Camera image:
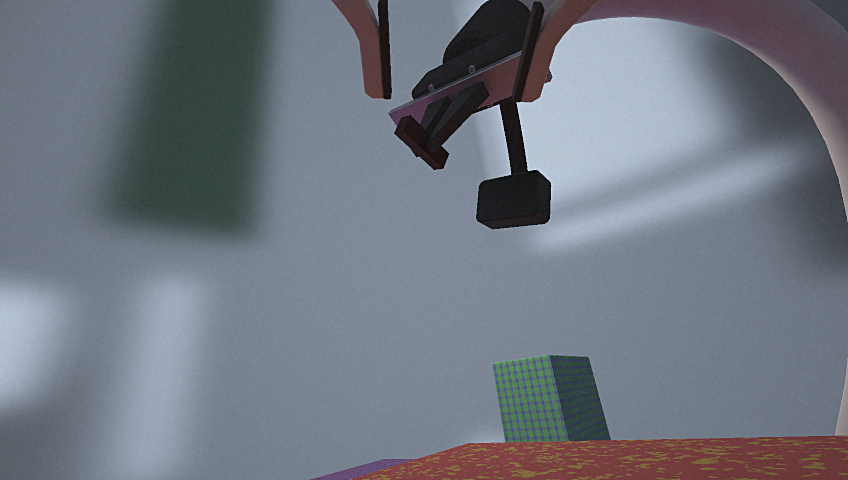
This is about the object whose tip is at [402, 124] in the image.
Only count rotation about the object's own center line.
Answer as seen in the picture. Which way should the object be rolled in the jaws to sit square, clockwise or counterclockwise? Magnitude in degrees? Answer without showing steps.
Counterclockwise, 9 degrees
